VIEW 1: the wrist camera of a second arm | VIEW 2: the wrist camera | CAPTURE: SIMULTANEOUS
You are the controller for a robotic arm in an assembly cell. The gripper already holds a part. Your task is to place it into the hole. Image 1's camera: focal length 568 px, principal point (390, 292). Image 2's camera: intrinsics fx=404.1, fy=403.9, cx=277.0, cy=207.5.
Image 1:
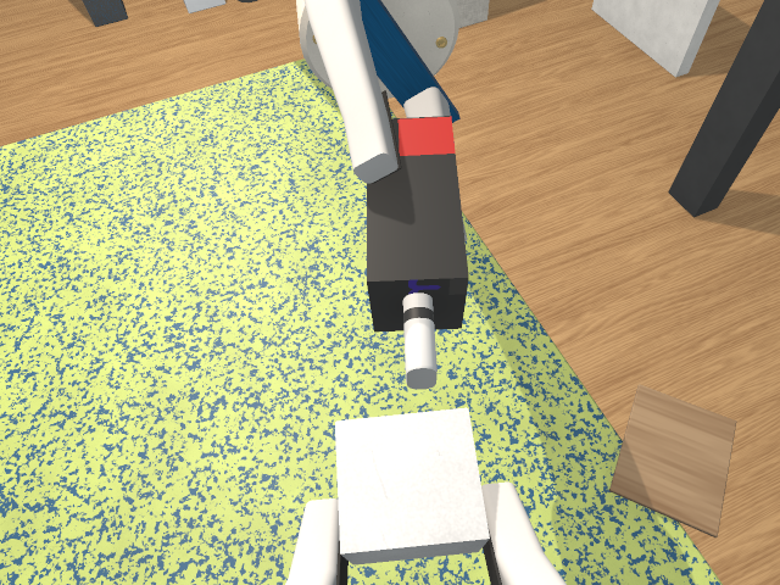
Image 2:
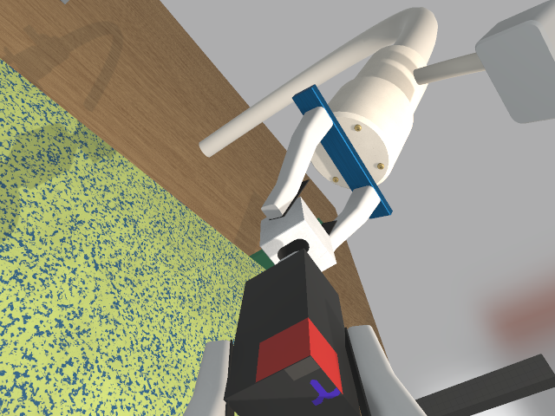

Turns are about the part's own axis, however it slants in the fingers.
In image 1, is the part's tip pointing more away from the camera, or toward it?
toward
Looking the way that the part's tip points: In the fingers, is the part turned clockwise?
no
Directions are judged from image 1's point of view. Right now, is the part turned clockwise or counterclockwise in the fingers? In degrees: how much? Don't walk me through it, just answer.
clockwise, 29°
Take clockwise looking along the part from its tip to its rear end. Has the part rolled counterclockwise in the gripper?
no
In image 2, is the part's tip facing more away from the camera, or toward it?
away
